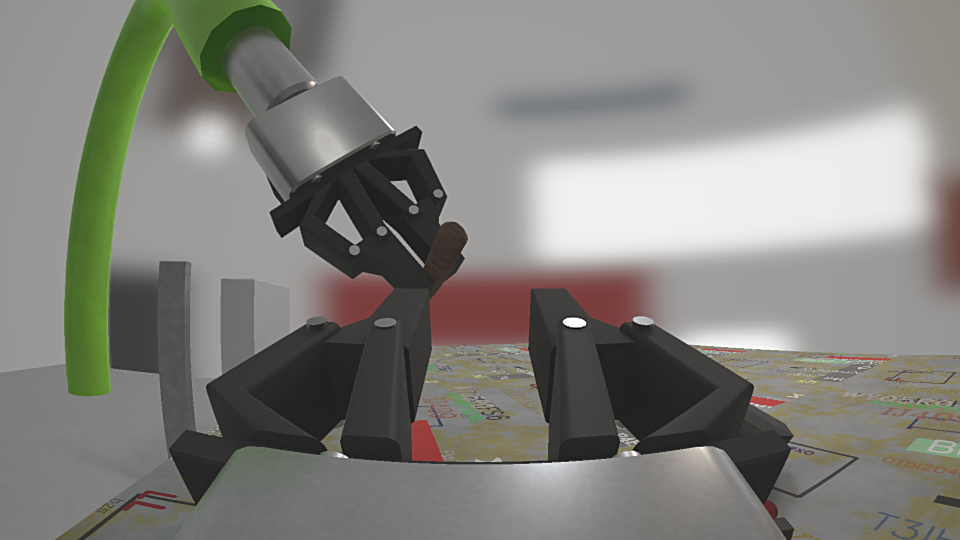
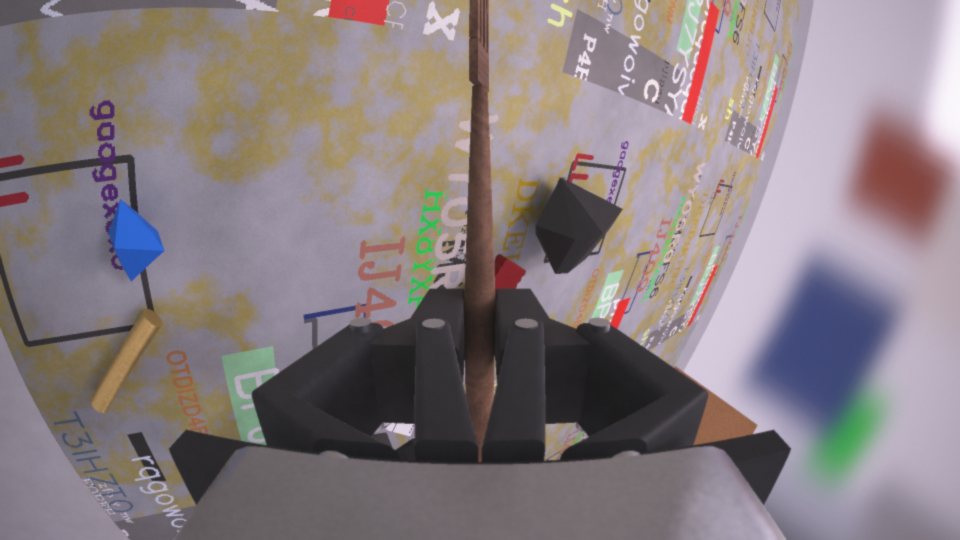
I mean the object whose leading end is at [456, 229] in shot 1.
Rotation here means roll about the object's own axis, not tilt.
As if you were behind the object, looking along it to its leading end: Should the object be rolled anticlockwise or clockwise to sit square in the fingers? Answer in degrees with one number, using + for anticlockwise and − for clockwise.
9
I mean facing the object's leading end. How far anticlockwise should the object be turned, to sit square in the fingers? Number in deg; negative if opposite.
-9
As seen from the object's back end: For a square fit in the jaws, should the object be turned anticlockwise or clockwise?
anticlockwise
